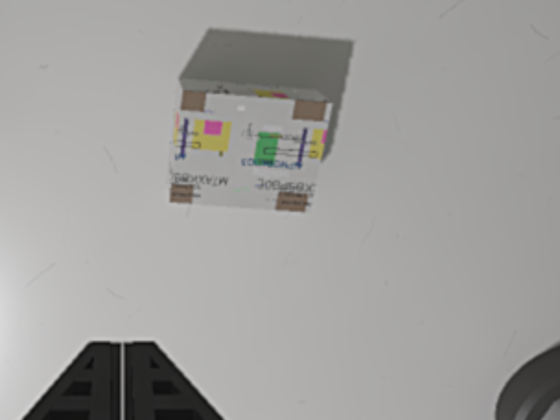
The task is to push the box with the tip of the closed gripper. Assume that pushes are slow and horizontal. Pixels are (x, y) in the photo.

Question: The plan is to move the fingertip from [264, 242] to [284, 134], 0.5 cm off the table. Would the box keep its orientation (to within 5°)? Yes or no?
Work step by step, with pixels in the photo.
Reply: In the photo, it goes mostly up.
The center of mass is at [243, 145]. Projected to the push's height, it's at [240, 140].
The push's line passes right of the center of mass.
Pushing up, right of the center of mass, turns it counterclockwise.
Answer: No
